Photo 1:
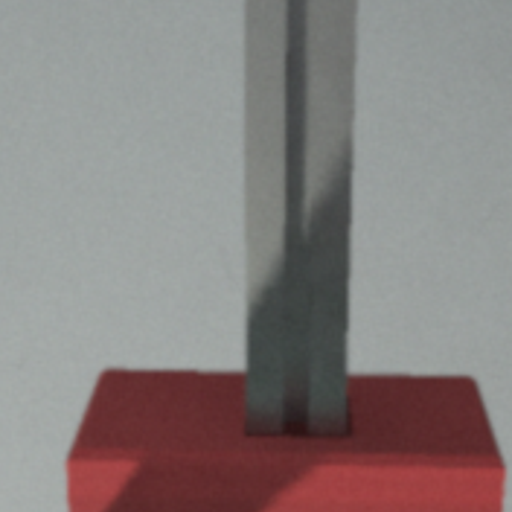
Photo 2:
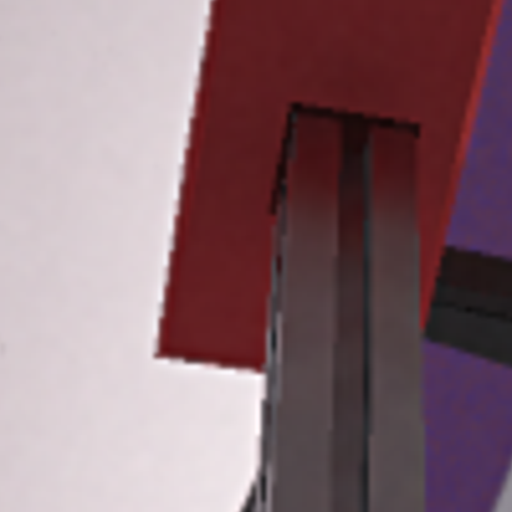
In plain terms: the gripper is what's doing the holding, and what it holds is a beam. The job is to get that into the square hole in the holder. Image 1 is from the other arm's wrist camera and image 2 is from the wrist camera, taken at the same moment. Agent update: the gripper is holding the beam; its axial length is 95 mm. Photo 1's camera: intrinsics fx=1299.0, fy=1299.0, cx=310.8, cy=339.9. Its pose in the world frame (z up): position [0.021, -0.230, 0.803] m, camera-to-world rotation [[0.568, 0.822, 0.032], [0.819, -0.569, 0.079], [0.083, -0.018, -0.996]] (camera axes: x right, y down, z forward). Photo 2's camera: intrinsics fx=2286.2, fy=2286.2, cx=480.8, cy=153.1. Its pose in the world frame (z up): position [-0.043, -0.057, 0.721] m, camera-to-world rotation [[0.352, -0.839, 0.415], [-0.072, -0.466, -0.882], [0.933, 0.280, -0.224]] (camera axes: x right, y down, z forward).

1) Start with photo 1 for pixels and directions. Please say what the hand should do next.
It's lined up and straight, so slide it straight in.
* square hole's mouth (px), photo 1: [298, 414]
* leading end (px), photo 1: [295, 413]
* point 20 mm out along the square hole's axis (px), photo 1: [303, 228]
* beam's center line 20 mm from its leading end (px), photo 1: [298, 227]
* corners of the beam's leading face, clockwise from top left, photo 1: [249, 394], [342, 395], [345, 434], [245, 433]
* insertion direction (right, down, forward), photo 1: [-0.03, 0.94, 0.35]
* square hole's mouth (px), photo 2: [344, 169]
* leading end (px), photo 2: [345, 174]
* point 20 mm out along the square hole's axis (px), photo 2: [340, 303]
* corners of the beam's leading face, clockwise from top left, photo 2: [296, 113], [415, 133], [392, 233], [275, 214]
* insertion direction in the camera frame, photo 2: [-0.04, -0.50, 0.86]
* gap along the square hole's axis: 0 mm
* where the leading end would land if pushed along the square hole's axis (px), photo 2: [345, 172]
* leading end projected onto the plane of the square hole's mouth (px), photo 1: [295, 415]
